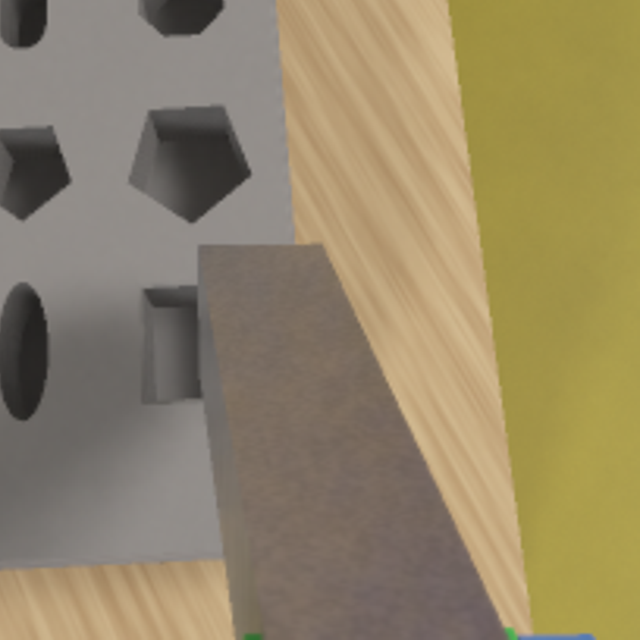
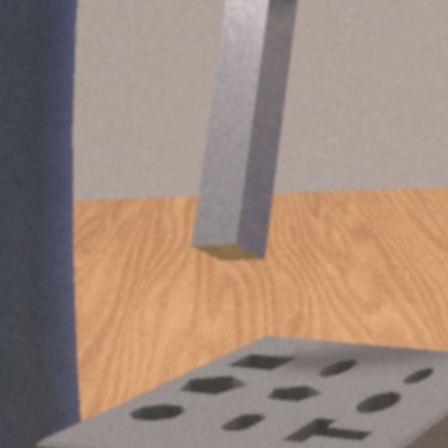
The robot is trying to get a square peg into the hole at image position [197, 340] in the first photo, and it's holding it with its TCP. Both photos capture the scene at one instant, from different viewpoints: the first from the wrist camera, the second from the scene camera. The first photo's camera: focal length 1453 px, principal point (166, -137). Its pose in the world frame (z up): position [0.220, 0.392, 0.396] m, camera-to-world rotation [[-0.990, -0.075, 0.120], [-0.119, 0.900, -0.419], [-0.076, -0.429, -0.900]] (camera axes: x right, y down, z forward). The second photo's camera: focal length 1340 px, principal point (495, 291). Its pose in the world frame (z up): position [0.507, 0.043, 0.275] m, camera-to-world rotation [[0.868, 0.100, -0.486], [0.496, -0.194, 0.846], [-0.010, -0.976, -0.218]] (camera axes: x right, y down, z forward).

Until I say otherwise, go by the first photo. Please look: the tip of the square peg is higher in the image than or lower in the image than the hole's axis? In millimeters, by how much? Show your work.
Bottom at (260, 306), hole at (197, 340)
Gap along the axis ≈ 34.5 mm
Pushed straight in, it lands at (264, 341)
Its miss has a component of 1.5 px toward the bottom of the picture
Scale that way ≈ 6.74 px/mm
Offset = 1.5 / 6.74 = 0.2 mm
So: 0.2 mm lower

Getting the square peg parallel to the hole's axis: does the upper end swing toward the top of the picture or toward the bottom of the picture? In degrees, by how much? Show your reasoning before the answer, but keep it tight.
Bottom at (260, 306)
50 mm back along its center line: (307, 472)
If it were straight, that would be at (251, 230)
The difference has a component of 234.8 px toward the bottom of the picture
At about 10.41 px/mm, that's 234.8 / 10.41 = 22.6 mm
Its upper end leans asin(22.6 / 50) = 27° that way, so its bottom points toward the top of the picture
So: 27° up

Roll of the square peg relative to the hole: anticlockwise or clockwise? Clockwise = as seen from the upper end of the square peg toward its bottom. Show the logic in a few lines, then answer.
Across its bottom, its midline runs from (198, 307) to (322, 305)
Matched to the hole, that would run from (198, 310) to (322, 302)
So it's rolled about 3° clockwise
So: Clockwise

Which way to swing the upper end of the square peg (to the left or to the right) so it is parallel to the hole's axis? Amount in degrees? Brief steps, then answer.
Bottom at (260, 306)
50 mm back along its center line: (307, 472)
If it were straight, that would be at (251, 230)
The difference has a component of 47.7 px to the right
At about 9.97 px/mm, that's 47.7 / 9.97 = 4.8 mm
Its upper end leans asin(4.8 / 50) = 6° that way, so its bottom points to the left
So: 6° left
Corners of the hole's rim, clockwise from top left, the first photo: (141, 287), (248, 281), (256, 395), (145, 400)
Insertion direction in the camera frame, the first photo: [0.08, 0.43, 0.90]
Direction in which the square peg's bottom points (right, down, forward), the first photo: [-0.03, -0.02, 1.00]
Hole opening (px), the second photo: (261, 360)
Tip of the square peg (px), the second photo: (228, 252)
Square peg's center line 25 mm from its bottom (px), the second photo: (238, 178)
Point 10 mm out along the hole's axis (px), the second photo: (259, 330)
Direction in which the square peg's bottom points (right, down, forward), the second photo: [-0.08, 0.97, -0.25]
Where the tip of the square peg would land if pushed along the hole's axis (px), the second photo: (234, 357)

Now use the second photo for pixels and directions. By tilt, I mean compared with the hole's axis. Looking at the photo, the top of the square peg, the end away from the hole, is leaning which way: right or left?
right

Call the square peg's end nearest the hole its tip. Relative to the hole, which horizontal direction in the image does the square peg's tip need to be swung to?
Right
